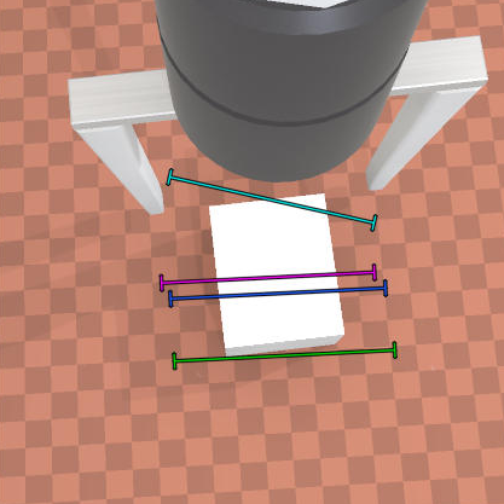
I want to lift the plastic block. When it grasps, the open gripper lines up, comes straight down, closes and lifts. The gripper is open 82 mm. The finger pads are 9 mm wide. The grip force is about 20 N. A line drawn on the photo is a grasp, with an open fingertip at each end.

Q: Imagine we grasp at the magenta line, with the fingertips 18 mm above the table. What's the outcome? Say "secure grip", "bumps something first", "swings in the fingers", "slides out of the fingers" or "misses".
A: secure grip
